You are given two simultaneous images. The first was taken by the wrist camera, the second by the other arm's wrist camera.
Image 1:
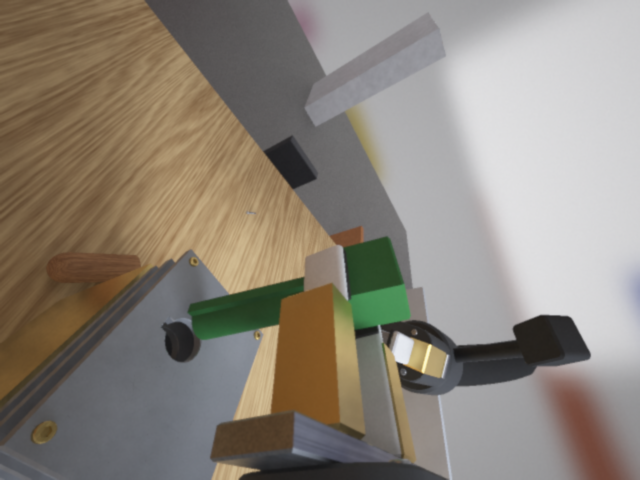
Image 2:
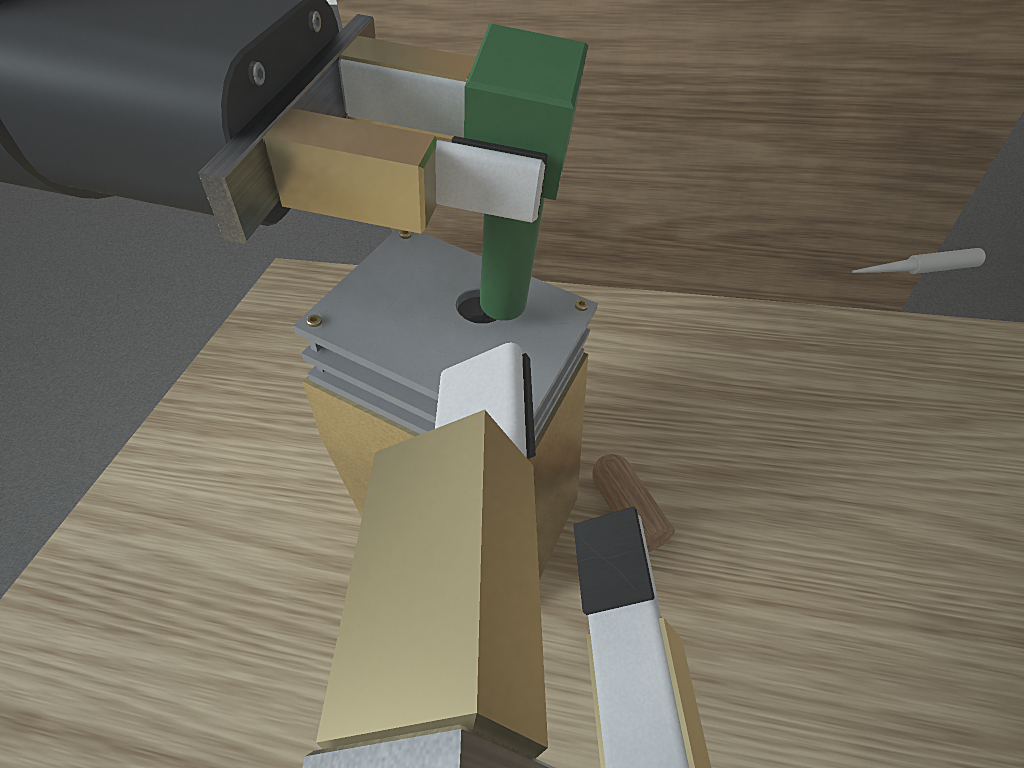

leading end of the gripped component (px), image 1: (204, 320)
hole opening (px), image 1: (184, 339)
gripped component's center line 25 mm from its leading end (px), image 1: (250, 310)
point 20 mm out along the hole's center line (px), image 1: (216, 329)
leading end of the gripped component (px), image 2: (503, 301)
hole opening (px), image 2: (481, 305)
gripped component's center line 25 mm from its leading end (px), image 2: (507, 258)
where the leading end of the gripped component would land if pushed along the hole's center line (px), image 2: (501, 313)
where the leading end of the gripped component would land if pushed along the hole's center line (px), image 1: (193, 324)

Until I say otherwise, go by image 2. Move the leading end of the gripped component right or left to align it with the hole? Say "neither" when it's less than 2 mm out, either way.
left

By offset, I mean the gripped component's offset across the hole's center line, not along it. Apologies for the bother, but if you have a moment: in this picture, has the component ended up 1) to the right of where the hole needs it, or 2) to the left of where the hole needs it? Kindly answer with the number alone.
1

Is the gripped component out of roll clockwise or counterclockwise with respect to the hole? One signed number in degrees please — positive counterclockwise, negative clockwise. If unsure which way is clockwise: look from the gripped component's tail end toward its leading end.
+16

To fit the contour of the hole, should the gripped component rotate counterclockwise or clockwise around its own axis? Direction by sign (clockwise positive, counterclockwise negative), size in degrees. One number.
+16

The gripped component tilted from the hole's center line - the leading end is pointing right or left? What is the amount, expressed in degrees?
0°

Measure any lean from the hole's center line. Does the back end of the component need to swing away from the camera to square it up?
Yes

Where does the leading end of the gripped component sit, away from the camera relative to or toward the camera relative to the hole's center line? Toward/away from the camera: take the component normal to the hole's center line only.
toward

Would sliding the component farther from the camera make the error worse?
No

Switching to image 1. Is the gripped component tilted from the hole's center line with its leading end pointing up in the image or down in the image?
up

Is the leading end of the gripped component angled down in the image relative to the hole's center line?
no
